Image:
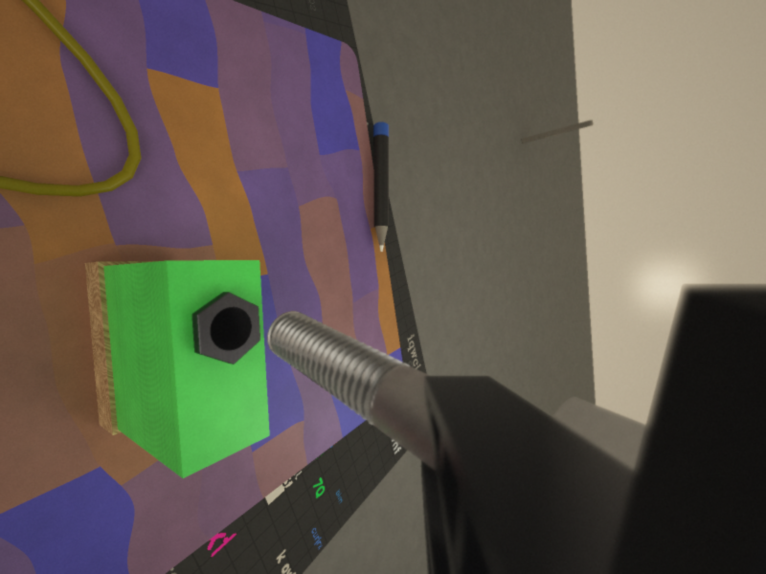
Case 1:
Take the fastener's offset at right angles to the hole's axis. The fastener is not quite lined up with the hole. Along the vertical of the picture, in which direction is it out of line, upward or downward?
Upward
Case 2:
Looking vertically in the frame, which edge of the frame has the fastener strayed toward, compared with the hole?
The top edge
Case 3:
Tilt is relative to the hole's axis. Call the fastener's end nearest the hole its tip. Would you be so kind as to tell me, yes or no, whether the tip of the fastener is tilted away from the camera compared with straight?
Yes
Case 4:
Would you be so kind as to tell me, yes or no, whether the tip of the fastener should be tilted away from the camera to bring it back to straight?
No
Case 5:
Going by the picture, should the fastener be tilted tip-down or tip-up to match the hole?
tip-down
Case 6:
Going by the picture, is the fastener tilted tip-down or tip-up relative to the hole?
tip-up
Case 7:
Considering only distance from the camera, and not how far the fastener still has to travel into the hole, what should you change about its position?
Move it farther from the camera
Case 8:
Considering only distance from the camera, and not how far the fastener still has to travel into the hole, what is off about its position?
It is too close to the camera
